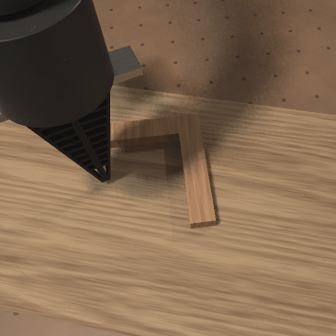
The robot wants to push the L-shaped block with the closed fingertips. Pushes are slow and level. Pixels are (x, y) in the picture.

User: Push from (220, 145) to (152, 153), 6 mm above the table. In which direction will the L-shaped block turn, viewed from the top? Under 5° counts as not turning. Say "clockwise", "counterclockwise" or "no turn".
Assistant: no turn

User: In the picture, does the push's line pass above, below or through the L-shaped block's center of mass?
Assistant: Through it

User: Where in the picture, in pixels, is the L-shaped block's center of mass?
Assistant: (166, 151)
